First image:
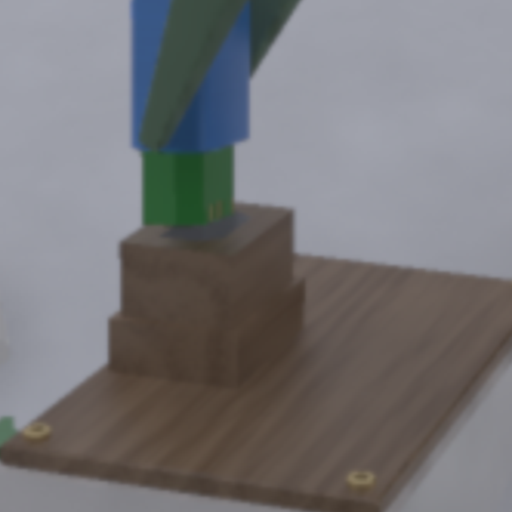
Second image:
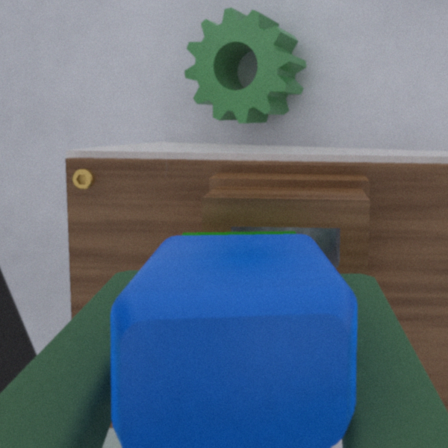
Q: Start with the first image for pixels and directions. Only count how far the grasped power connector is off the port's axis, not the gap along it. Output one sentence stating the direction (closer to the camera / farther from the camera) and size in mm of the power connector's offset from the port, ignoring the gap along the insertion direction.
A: The power connector is 8.6 mm closer to the camera.
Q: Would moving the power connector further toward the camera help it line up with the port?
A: No
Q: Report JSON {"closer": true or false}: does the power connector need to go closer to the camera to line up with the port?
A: {"closer": false}
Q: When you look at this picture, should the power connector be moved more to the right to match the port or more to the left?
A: right
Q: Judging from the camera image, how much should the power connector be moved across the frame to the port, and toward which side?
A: 3.8 mm toward the right
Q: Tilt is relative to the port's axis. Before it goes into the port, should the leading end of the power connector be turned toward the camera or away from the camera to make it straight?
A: away
